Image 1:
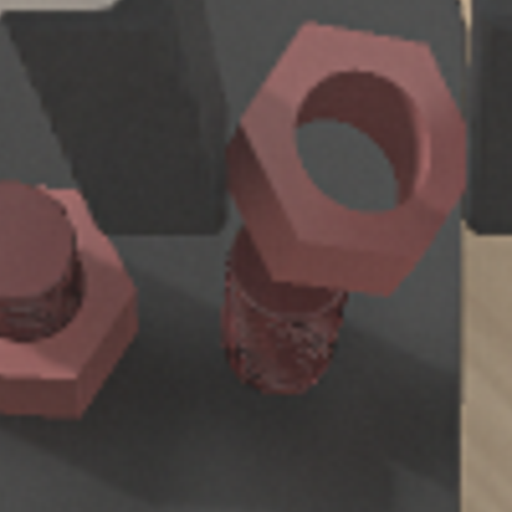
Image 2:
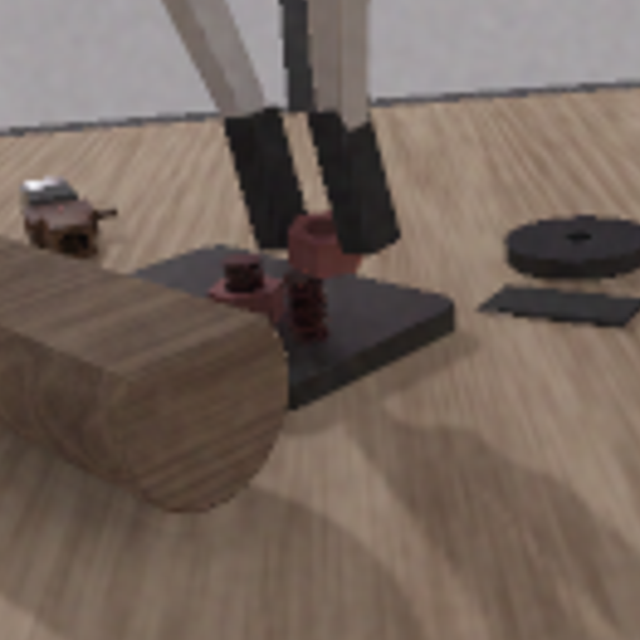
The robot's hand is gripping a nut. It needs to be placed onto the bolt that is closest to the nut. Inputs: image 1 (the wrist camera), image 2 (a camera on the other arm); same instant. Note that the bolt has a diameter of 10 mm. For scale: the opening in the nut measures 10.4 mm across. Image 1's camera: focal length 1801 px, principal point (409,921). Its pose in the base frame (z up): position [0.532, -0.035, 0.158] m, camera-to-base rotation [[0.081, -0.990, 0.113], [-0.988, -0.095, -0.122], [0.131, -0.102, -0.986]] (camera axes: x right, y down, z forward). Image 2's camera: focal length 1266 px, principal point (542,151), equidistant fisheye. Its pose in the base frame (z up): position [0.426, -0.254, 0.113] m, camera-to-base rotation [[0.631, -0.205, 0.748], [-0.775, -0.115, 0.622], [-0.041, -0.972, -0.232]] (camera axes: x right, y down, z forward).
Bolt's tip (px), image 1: (290,260)
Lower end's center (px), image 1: (333,187)
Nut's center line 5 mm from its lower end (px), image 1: (350,161)
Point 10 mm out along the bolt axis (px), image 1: (299,197)
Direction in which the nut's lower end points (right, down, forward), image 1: [-0.30, 0.01, 0.95]
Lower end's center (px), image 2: (327,260)
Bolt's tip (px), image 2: (303,273)
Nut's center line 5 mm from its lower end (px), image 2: (327,240)
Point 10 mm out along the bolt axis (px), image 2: (299,231)
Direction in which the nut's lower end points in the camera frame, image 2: [-0.05, 0.92, 0.39]
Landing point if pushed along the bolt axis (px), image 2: (328,269)
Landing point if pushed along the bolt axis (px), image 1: (331,201)

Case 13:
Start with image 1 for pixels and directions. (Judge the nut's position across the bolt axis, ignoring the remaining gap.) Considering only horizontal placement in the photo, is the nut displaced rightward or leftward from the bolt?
It's displaced rightward.

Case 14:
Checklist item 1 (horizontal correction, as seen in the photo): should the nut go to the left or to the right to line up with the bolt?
Left

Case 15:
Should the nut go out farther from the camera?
No

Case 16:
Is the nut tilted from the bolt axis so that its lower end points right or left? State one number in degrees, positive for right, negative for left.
-10

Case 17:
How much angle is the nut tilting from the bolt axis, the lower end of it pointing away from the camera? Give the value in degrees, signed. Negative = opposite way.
4

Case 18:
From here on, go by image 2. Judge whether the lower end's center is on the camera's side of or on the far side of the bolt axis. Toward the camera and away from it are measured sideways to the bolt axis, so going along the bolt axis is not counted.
Far side

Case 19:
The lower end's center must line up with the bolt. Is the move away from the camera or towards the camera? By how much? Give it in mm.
1 mm towards
